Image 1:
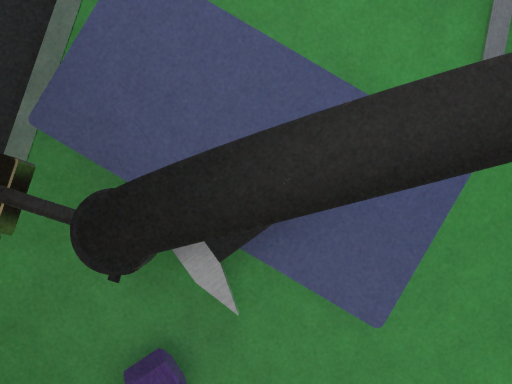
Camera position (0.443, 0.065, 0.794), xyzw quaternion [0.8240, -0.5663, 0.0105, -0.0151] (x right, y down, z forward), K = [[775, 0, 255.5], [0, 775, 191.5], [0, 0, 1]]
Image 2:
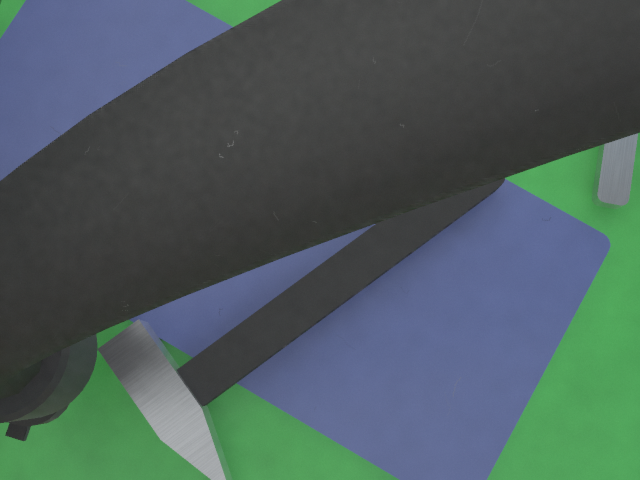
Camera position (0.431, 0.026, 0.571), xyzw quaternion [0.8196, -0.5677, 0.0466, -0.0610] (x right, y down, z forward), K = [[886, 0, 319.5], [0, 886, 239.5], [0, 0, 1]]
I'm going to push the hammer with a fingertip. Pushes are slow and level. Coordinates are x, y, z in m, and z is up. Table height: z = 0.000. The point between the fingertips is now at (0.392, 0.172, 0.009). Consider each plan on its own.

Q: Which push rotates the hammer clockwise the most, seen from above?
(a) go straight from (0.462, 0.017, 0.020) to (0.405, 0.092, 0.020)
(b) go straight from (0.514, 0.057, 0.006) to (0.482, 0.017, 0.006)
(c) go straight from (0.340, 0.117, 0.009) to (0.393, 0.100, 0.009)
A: (b)

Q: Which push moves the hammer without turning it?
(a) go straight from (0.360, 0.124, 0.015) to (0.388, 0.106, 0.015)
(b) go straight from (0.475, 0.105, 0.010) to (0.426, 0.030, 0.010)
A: (a)

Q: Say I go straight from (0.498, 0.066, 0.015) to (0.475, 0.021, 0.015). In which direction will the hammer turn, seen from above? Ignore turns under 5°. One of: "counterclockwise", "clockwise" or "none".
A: clockwise

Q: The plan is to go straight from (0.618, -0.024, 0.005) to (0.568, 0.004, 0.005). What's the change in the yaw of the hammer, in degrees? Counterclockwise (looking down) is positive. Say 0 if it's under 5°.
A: 0
